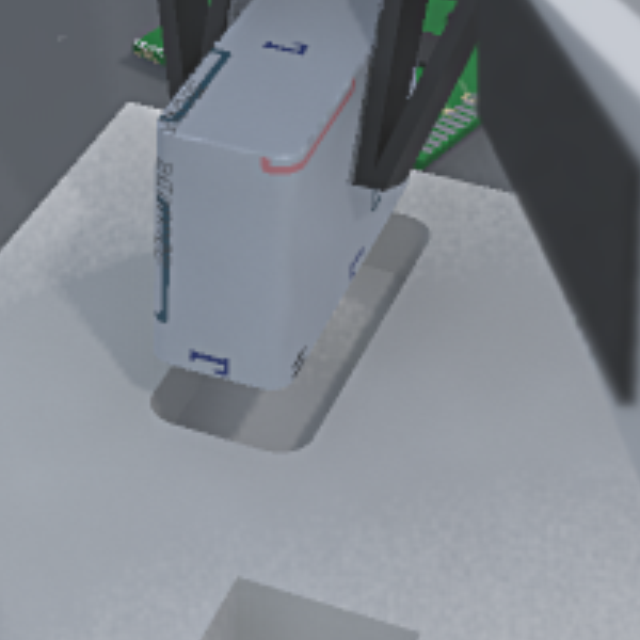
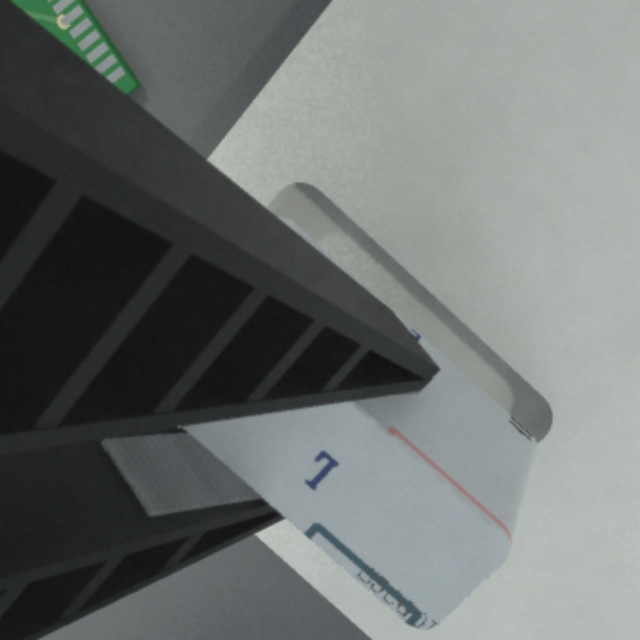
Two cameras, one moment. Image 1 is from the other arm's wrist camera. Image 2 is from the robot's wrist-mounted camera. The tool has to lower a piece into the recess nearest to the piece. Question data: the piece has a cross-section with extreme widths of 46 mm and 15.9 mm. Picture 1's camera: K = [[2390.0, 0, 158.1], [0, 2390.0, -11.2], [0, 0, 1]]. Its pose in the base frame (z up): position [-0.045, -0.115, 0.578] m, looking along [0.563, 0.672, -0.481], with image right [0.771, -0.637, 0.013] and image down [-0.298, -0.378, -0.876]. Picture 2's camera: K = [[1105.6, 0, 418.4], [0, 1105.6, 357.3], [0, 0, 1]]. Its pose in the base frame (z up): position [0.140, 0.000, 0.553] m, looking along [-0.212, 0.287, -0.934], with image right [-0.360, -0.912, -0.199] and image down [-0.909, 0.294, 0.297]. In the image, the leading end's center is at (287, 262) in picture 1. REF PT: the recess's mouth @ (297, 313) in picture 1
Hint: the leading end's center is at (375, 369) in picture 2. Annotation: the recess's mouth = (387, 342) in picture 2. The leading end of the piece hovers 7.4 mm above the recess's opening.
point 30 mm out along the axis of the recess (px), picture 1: (309, 91)
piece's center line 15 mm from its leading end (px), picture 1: (292, 152)
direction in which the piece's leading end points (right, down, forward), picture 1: [-0.01, 0.88, 0.48]
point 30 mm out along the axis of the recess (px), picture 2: (327, 418)
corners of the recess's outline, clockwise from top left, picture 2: (297, 169), (565, 417), (472, 505), (214, 269)
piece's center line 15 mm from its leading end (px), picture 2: (345, 408)
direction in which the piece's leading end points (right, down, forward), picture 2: [0.20, -0.30, 0.93]
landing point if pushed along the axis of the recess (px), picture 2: (387, 353)
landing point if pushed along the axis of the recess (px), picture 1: (285, 315)
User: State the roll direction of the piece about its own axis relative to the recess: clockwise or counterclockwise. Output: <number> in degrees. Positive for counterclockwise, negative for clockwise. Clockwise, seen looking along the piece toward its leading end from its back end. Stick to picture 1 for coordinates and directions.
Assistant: 1
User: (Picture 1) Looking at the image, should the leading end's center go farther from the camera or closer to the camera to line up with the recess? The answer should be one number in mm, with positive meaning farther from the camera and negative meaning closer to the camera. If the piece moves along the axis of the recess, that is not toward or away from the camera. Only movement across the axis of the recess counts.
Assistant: 0.5
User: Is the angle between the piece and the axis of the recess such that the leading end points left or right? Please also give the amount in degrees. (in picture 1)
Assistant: 0°
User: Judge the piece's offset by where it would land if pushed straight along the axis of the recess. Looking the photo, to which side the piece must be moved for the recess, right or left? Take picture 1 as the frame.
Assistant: Right
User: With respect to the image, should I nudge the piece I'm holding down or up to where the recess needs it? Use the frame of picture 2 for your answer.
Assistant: up
